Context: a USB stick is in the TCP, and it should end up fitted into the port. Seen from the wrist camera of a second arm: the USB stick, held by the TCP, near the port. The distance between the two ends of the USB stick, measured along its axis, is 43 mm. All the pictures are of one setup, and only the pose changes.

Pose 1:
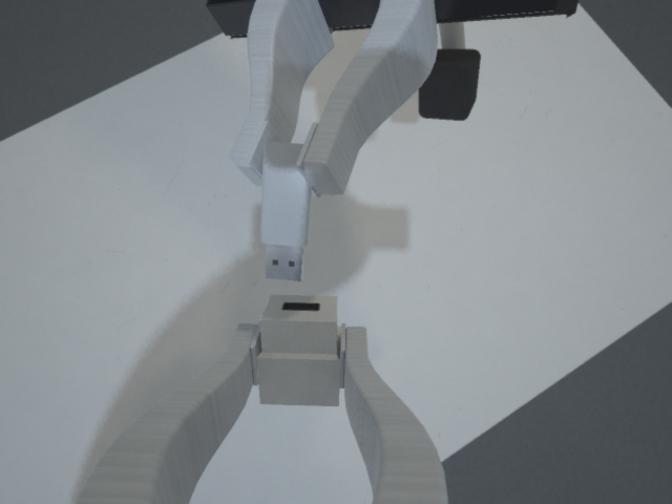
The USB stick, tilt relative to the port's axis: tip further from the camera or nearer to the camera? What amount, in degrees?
nearer, 5 degrees

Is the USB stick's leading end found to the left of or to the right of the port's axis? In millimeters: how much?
left, 5 mm

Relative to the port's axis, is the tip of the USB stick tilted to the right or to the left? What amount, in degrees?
left, 4 degrees
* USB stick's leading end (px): (284, 277)
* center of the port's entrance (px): (301, 306)
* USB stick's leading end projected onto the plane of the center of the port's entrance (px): (285, 310)

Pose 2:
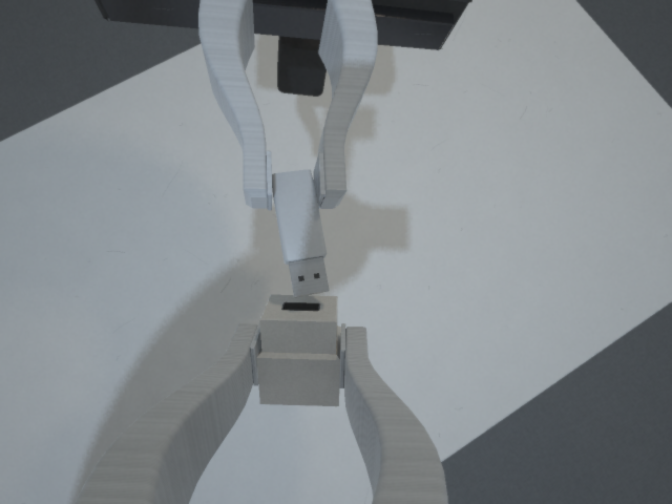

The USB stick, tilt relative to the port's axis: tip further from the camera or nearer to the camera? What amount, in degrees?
nearer, 31 degrees

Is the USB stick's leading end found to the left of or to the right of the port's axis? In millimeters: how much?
right, 4 mm

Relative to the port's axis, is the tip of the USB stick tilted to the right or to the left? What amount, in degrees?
right, 9 degrees
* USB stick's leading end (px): (311, 294)
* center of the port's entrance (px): (301, 306)
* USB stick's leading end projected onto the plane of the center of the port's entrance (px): (311, 309)

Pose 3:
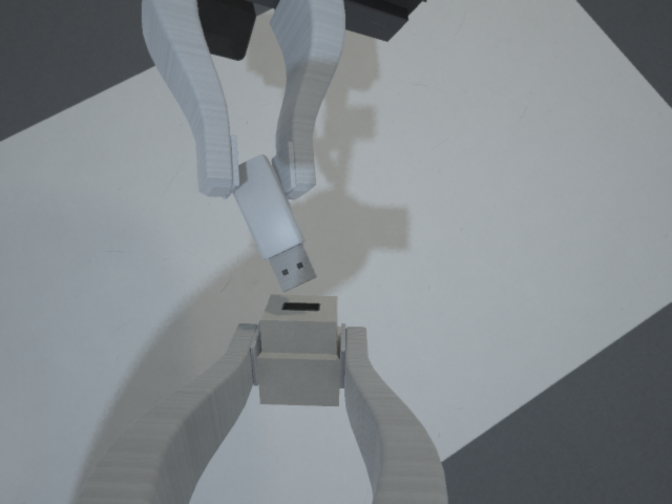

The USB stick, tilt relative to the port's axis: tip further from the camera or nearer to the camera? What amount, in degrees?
nearer, 24 degrees

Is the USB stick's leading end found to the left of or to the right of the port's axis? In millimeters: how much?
0 mm

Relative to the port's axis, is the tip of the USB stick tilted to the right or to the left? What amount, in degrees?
right, 23 degrees
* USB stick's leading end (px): (301, 284)
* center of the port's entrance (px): (301, 306)
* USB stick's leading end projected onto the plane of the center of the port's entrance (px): (301, 313)

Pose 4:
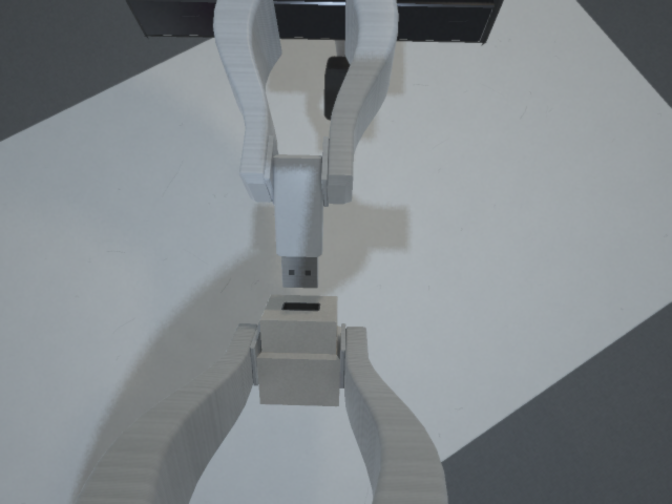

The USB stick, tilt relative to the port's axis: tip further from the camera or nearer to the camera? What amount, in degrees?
0 degrees

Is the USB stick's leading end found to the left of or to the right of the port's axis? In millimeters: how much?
0 mm

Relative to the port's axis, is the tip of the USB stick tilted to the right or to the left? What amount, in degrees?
0 degrees
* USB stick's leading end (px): (300, 285)
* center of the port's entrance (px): (301, 306)
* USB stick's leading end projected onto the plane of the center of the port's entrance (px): (301, 306)

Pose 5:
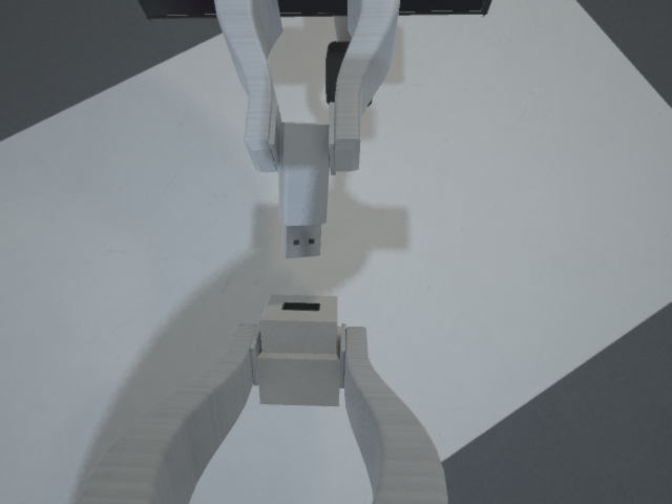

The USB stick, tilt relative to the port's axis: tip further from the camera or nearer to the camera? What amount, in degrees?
further, 1 degree

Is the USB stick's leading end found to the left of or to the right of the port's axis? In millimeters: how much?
0 mm

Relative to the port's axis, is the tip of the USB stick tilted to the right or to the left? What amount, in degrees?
left, 2 degrees
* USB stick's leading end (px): (301, 255)
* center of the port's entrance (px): (301, 306)
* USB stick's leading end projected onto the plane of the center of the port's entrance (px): (302, 300)

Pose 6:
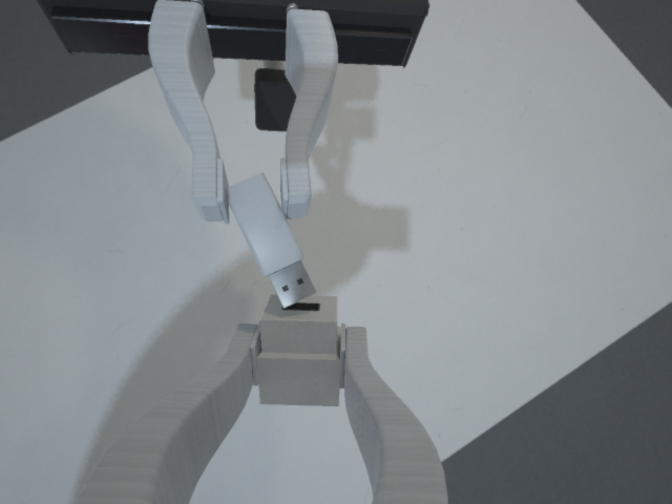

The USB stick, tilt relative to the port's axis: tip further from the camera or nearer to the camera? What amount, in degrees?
nearer, 23 degrees

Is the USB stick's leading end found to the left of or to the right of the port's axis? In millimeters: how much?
0 mm

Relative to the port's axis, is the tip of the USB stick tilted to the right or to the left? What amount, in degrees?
right, 24 degrees
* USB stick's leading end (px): (300, 299)
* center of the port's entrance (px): (301, 306)
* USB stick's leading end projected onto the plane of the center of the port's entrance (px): (300, 312)

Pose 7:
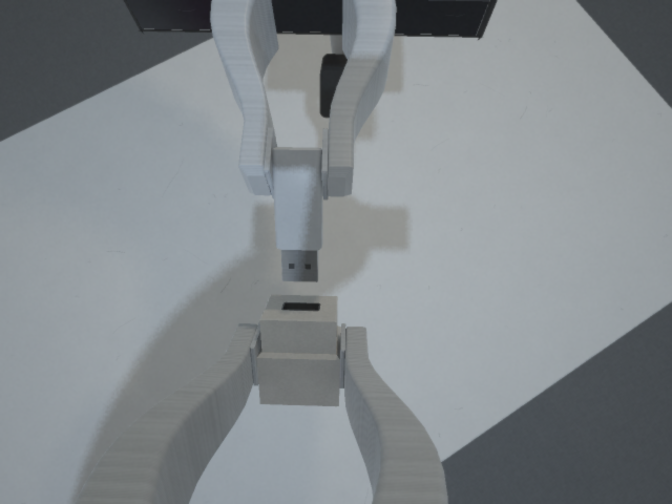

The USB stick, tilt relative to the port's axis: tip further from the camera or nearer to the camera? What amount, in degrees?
0 degrees

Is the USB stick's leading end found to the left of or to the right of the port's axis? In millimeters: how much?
0 mm

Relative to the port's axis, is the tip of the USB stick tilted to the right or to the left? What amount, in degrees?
0 degrees
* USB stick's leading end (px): (300, 279)
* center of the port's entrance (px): (301, 306)
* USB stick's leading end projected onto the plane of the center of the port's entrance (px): (301, 306)

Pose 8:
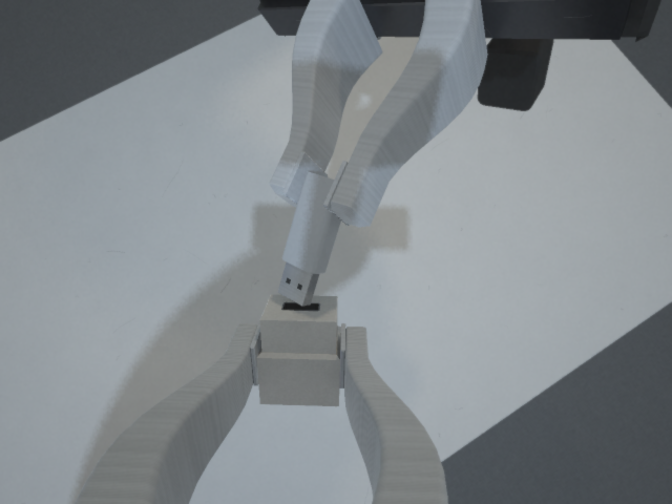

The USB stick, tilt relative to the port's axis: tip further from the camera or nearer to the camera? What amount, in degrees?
nearer, 9 degrees

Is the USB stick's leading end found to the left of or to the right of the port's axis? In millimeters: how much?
left, 3 mm

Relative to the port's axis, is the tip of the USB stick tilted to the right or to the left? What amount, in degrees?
left, 17 degrees
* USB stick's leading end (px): (293, 298)
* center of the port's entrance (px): (301, 306)
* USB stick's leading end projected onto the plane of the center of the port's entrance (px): (293, 306)
